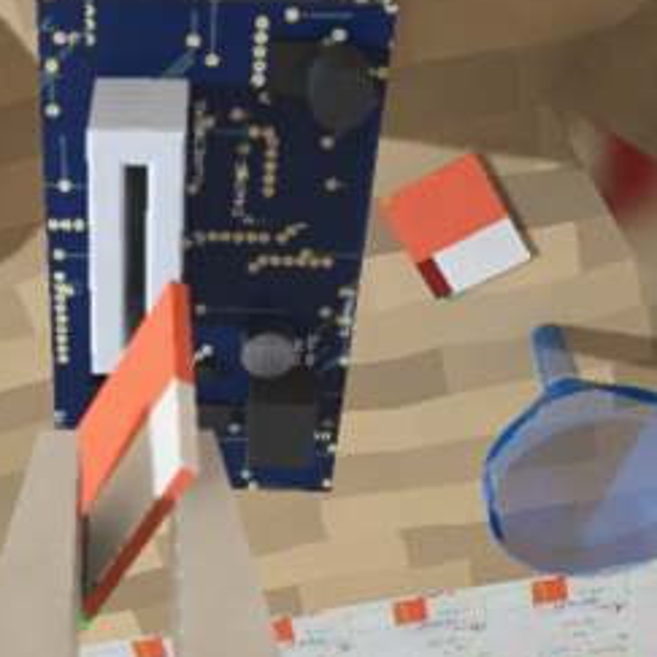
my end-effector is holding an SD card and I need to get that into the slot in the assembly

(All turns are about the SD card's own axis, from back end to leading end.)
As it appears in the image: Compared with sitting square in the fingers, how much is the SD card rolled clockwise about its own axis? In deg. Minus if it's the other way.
27
